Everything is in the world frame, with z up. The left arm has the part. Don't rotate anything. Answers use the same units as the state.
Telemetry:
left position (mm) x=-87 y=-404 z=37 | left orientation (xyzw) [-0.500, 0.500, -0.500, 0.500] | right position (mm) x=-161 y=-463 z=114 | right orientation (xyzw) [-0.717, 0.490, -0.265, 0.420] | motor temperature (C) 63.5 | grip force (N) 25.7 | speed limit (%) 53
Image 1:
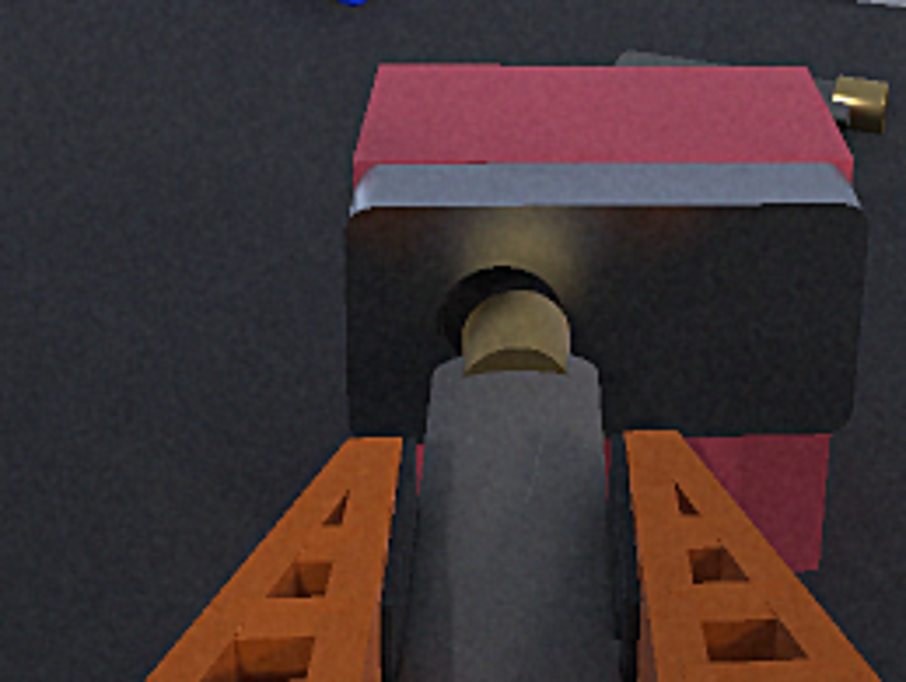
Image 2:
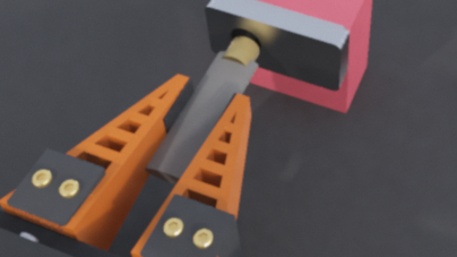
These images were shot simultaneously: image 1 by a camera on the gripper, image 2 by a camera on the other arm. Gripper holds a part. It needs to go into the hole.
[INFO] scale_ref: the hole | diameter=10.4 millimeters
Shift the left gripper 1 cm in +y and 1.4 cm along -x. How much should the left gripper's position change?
x=-14 y=10 z=0

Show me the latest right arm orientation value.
[-0.717, 0.490, -0.265, 0.420]
